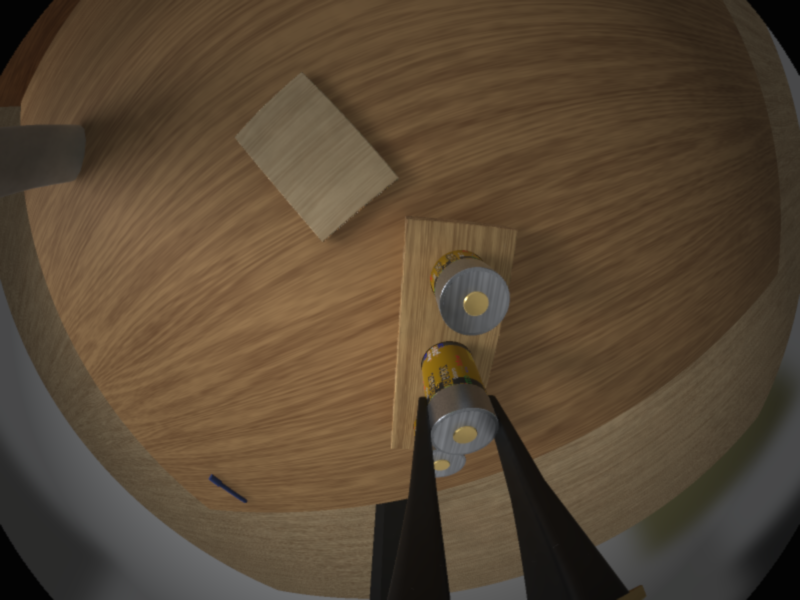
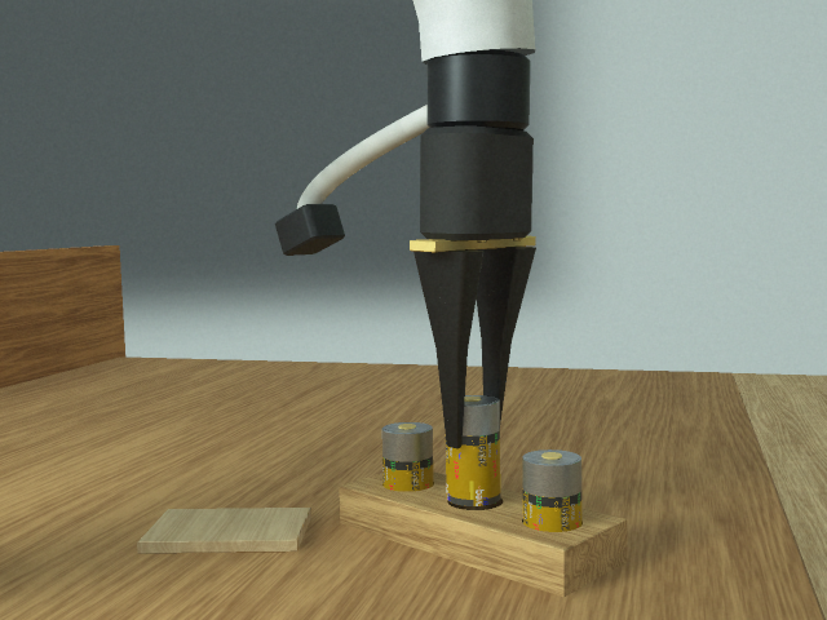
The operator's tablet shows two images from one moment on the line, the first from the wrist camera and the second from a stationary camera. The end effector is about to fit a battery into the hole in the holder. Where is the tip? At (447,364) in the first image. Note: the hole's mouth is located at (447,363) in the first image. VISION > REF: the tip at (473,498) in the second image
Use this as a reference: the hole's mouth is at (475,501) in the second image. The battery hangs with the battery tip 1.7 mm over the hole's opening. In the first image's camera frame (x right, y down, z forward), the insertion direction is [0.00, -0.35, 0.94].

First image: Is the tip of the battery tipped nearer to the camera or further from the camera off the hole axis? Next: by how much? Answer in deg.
0°
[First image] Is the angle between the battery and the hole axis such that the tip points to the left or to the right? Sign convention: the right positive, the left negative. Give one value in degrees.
0
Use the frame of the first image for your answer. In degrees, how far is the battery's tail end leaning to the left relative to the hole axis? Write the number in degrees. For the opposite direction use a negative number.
0
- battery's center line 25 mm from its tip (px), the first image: (453,388)
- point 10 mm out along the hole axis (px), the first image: (449,372)
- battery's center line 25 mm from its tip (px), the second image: (472,458)
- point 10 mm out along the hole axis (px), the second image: (475,485)
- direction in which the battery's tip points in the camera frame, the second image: [0.02, 0.99, 0.10]
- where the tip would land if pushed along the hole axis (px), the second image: (473,501)
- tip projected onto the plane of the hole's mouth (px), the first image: (447,362)
